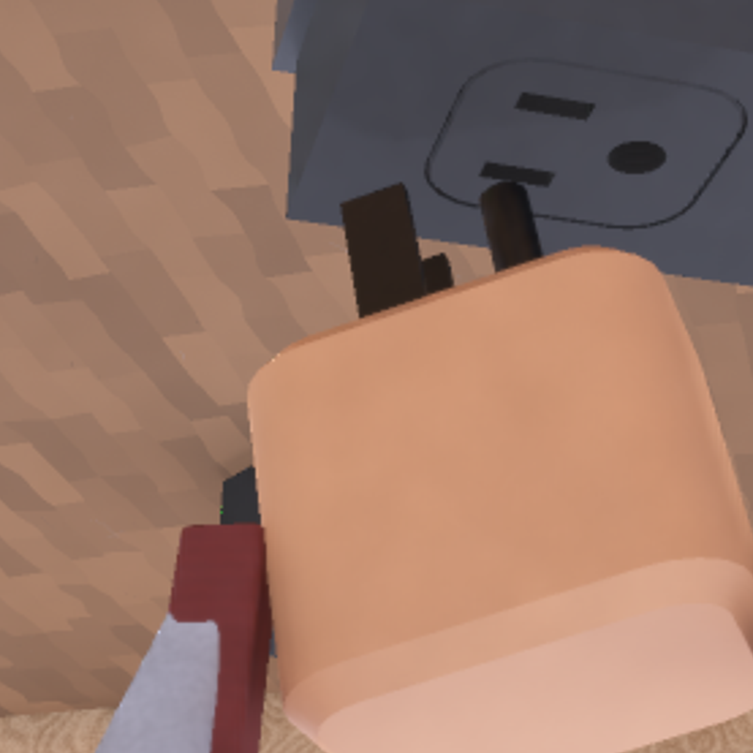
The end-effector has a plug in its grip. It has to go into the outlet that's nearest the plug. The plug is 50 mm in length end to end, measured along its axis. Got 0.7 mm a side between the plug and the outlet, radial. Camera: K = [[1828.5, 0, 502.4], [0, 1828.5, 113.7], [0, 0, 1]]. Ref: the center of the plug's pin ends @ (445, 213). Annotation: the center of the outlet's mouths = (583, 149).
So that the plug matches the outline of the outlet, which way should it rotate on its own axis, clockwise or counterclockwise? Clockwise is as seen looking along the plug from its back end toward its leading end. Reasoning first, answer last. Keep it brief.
Across its leading end, its midline runs from (366, 240) to (524, 186)
Matched to the outlet, that would run from (363, 210) to (524, 215)
So it's rolled about 33° counterclockwise
=> Clockwise
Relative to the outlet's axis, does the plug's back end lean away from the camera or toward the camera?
Toward
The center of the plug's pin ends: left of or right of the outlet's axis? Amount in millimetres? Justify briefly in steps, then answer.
Leading end at (445, 213), outlet at (583, 149)
Gap along the axis ≈ 11.1 mm
Pushed straight in, it lands at (445, 119)
Its miss has a component of 136.6 px left
Scale that way ≈ 9.86 px/mm
Offset = 136.6 / 9.86 = 13.9 mm
=> 13.9 mm left
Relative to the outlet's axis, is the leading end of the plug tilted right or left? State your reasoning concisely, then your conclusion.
Leading end at (445, 213)
50 mm back along its center line: (550, 707)
If it were straight, that would be at (441, 736)
The difference has a component of 110.1 px right
At about 12.5 px/mm, that's 110.1 / 12.5 = 8.8 mm
Its back end leans asin(8.8 / 50) = 10° that way, so its leading end points left
=> Left
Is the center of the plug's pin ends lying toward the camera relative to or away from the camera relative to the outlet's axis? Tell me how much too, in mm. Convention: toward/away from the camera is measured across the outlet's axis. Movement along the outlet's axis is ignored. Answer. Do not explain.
5.8 mm toward
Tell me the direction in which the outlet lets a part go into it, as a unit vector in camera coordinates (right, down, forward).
[-0.01, -0.81, 0.58]
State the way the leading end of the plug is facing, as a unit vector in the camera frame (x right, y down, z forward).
[-0.19, -0.75, 0.64]
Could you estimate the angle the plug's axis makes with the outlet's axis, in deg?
11
